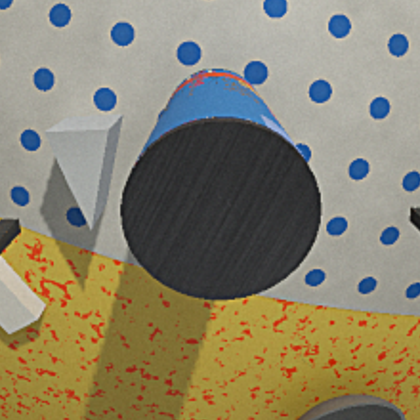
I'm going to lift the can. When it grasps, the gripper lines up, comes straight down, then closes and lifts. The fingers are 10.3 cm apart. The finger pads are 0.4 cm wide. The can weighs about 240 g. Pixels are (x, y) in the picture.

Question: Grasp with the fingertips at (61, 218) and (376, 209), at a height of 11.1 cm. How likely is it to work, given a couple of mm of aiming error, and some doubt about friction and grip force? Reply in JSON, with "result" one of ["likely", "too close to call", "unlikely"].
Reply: {"result": "too close to call"}
